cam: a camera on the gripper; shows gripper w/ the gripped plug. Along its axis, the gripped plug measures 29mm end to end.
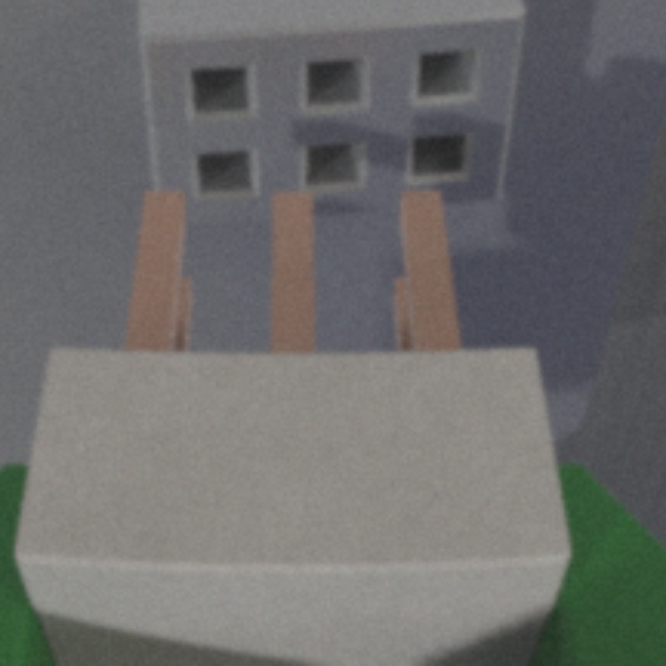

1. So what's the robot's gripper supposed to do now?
Tilt the gripped plug's rear end 6° right and 2° to the far side, pivoting on its tip. Move the gripped plug 4.2 mm right. Then guide it straight in.
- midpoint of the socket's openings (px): (334, 129)
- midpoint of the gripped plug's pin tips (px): (292, 249)
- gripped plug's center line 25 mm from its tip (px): (292, 587)
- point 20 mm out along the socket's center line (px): (377, 345)
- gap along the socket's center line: 11.4 mm
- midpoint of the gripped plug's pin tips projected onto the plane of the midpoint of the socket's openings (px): (276, 133)
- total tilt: 6°
